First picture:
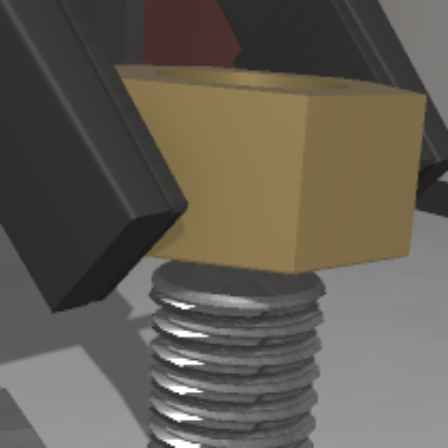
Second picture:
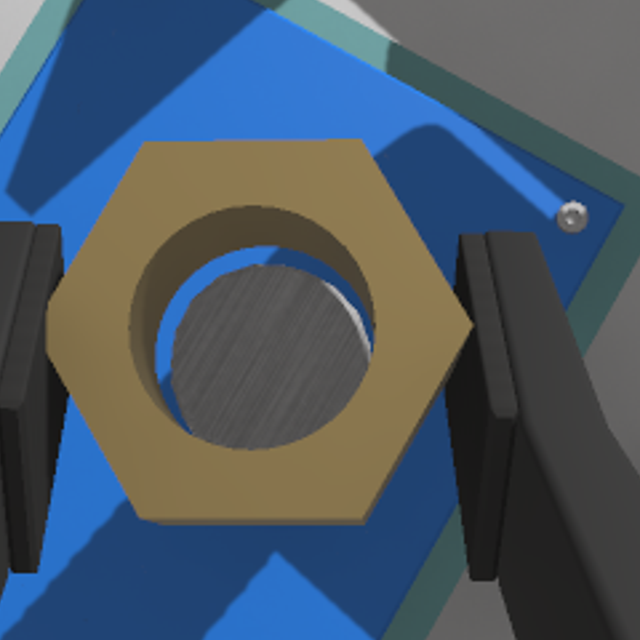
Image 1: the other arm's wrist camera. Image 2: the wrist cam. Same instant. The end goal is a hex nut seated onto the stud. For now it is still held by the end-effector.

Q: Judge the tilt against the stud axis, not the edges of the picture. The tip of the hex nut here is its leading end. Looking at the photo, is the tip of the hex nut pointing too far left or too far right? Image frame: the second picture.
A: It's pointing too far right.
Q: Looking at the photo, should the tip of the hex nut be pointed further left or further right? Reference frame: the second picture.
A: It should be pointed further left.
